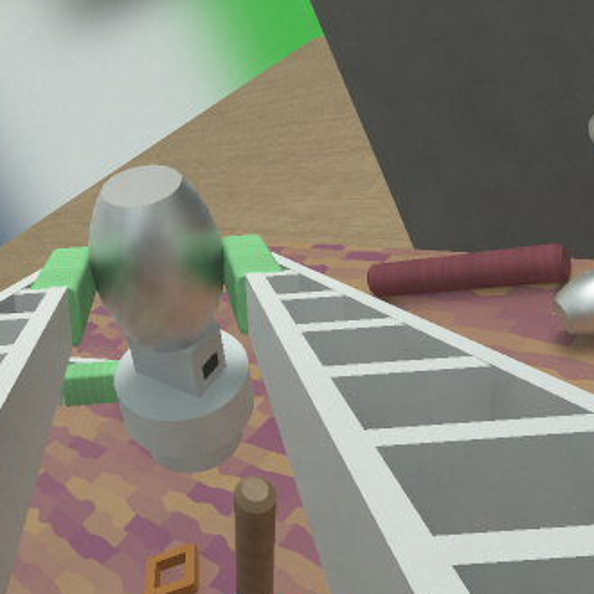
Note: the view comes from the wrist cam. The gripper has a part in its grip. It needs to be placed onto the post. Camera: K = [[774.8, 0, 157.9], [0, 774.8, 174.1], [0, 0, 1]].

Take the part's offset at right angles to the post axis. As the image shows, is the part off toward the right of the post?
No

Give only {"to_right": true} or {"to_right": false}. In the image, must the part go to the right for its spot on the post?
{"to_right": true}

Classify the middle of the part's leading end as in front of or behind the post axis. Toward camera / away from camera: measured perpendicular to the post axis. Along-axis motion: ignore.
In front

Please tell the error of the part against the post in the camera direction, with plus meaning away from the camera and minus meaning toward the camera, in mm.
-4 mm

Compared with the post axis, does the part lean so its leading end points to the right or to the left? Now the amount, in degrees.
Right, 7°

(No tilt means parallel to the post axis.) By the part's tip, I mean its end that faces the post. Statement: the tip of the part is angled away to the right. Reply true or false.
true

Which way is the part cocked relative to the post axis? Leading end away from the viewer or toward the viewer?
Toward

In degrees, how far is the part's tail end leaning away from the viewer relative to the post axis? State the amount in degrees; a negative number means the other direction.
5
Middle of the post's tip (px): (255, 489)
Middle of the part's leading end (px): (194, 434)
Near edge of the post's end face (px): (255, 501)
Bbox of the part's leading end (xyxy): [147, 398, 242, 473]
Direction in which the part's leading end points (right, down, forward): [0.17, 0.87, 0.47]
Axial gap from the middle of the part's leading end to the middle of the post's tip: 26 mm
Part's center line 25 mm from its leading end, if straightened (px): (189, 355)
